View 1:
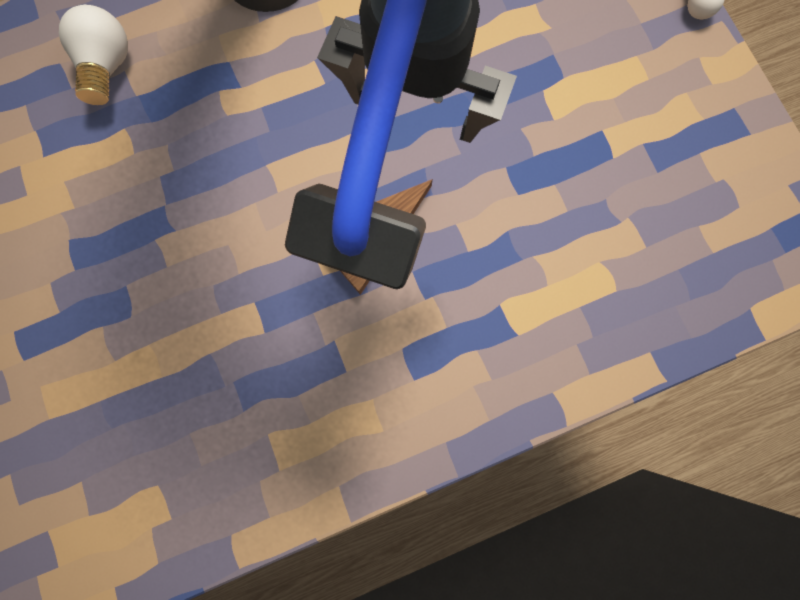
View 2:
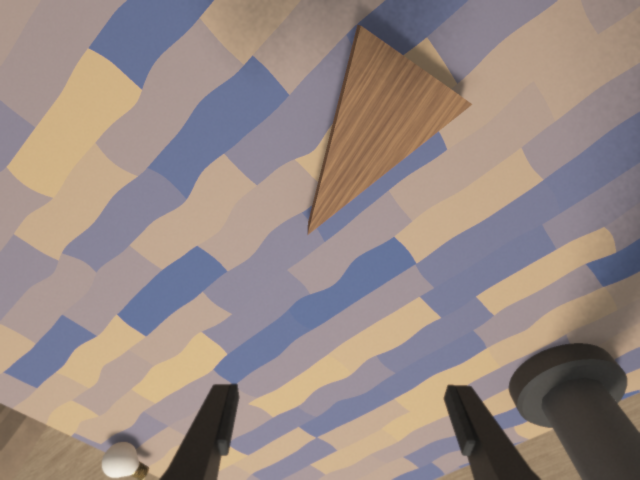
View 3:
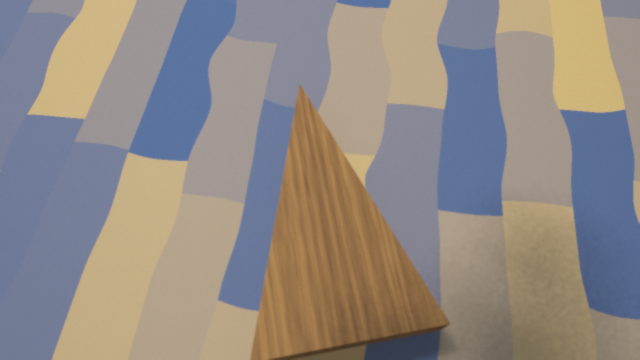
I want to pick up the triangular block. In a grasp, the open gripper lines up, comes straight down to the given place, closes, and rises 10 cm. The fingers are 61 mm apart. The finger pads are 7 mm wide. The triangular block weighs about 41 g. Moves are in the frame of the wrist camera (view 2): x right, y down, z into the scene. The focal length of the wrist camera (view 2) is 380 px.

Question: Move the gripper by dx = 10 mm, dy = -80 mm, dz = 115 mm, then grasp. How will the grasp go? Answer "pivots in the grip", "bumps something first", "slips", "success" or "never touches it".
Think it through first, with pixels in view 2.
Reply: Open fingertips: (296, 179) and (397, 181)
Their height above the table: 11 mm
Way in: clear.
The fingers overlap it by 6 mm from their tips.
Width at the pads: 32 mm
Once gripped, the pads press on it about 15° from head-on.
Weight: about 41 g
Center of mass: (374, 128), 33 mm horizontally from the middle of where it's gripped
The pads can hold that.
Answer: success

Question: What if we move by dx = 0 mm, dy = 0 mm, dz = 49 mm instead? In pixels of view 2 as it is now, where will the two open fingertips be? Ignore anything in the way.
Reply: (263, 344) and (407, 345)

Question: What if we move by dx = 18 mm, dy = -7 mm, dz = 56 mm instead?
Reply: (305, 323) and (443, 324)

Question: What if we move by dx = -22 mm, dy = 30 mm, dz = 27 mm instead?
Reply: (193, 442) and (359, 442)

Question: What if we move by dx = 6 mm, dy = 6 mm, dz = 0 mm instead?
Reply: (259, 410) and (464, 411)
